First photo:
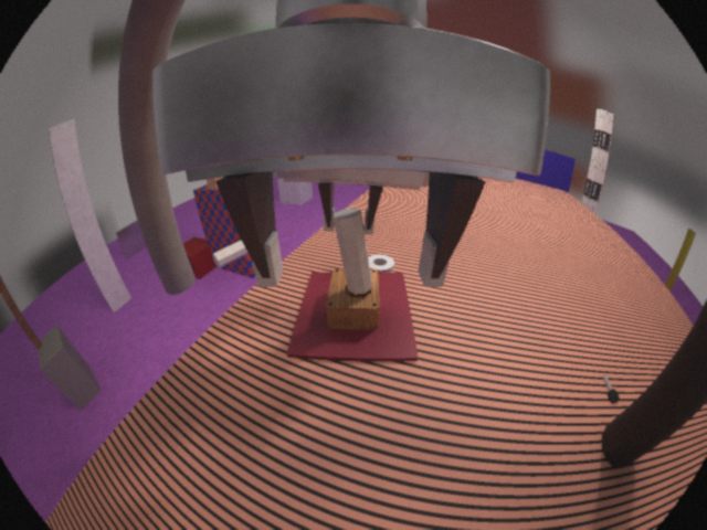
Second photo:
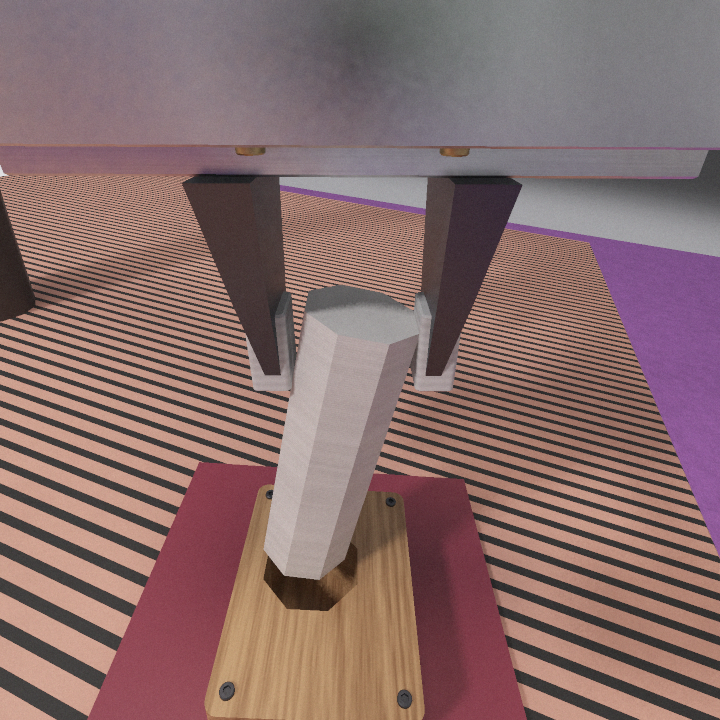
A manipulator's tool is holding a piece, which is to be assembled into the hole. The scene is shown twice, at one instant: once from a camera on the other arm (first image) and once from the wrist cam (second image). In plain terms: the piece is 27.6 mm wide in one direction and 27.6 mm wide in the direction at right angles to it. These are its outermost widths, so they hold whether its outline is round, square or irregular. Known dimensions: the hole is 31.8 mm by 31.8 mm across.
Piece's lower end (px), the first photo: x=360, y=286
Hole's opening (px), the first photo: x=358, y=289
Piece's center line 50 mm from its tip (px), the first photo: x=353, y=249
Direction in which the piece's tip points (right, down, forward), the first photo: [0.15, 0.84, 0.53]
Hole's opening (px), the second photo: x=312, y=563
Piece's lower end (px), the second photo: x=306, y=539
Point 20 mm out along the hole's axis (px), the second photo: x=314, y=527
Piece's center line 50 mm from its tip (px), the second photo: x=332, y=434
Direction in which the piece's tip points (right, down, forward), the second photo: [-0.21, 0.83, 0.51]
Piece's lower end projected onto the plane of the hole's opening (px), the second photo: x=305, y=552
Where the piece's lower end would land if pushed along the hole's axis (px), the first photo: x=360, y=291
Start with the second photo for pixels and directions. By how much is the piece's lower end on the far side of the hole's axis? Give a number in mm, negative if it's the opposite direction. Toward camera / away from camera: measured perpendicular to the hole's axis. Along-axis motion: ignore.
4.1
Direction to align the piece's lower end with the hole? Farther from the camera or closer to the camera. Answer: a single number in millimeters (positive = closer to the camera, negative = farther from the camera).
4.1
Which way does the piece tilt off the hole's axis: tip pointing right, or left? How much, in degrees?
Left, 8°
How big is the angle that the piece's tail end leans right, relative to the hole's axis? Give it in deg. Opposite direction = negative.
8
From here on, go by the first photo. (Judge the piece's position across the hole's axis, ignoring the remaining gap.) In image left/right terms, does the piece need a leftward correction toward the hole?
Yes
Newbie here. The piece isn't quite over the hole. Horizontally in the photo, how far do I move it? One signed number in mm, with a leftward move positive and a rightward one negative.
+2.6 mm
